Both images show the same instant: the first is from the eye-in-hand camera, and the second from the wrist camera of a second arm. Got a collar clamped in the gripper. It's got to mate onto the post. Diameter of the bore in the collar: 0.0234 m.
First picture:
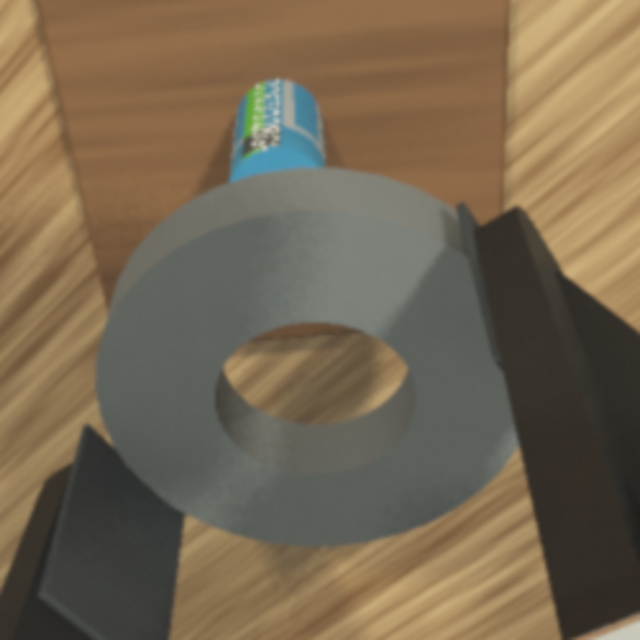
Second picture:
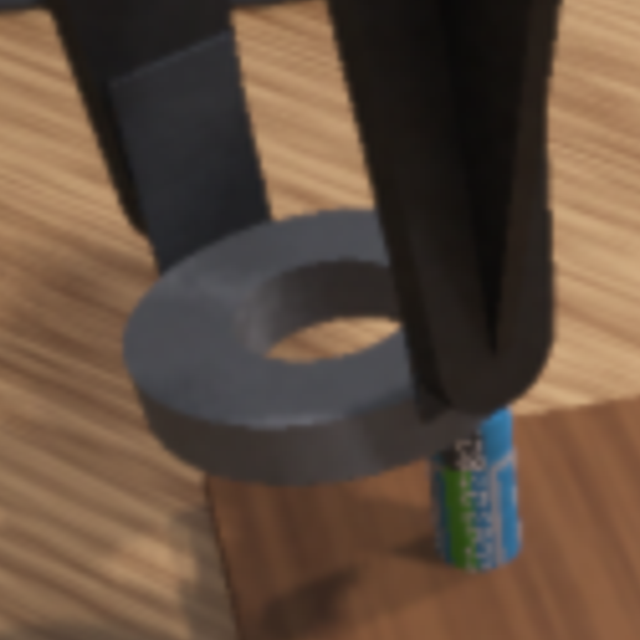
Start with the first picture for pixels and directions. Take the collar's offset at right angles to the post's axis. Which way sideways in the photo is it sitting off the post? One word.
right
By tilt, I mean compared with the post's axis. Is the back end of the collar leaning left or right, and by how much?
Left, 1.8°
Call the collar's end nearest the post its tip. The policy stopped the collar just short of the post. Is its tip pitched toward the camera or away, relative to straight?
Its tip is pitched toward the camera.
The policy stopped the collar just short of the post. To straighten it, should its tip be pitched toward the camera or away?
Its tip should be pitched away from the camera.
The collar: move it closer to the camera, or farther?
Closer
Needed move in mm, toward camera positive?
16 mm
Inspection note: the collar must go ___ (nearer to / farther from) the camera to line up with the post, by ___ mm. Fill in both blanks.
Nearer to, 16 mm
